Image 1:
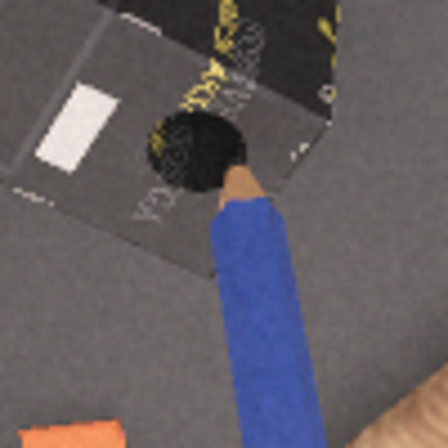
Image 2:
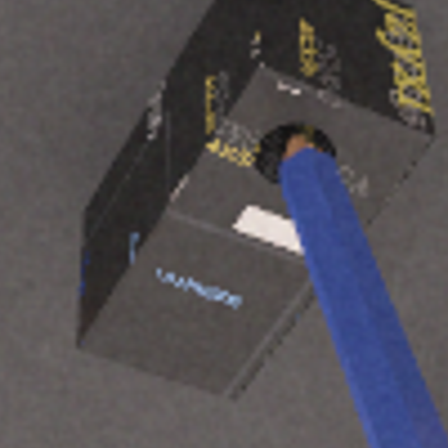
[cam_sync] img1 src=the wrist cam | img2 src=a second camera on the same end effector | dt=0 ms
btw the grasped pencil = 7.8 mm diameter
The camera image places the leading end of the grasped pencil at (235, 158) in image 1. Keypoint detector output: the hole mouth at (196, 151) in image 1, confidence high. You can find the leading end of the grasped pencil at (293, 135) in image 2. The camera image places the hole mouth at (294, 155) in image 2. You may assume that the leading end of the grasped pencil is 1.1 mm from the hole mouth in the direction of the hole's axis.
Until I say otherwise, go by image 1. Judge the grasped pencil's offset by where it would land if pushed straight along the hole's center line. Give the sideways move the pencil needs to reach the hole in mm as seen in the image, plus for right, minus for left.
-4.3 mm
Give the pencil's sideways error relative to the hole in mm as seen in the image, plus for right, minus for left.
+4.3 mm
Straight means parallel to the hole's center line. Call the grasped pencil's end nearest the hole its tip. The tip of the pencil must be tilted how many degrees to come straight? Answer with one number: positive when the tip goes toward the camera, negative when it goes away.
-6°
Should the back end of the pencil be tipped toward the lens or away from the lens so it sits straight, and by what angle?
Toward the lens, 6°
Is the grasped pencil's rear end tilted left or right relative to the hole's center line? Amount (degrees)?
Right, 11 deg
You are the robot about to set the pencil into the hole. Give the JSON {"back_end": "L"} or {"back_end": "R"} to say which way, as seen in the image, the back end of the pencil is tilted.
{"back_end": "R"}
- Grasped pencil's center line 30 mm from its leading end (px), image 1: (271, 366)
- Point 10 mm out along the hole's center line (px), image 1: (188, 206)
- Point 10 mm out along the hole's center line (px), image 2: (298, 206)
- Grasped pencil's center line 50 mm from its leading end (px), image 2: (376, 360)
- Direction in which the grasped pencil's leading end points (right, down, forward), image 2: [-0.30, -0.49, 0.82]
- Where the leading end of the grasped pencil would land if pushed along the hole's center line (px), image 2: (293, 130)
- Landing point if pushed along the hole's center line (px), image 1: (236, 152)
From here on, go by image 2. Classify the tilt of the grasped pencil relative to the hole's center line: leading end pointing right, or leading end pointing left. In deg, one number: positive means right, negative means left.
-8
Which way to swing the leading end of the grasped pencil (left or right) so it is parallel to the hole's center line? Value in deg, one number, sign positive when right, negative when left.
8
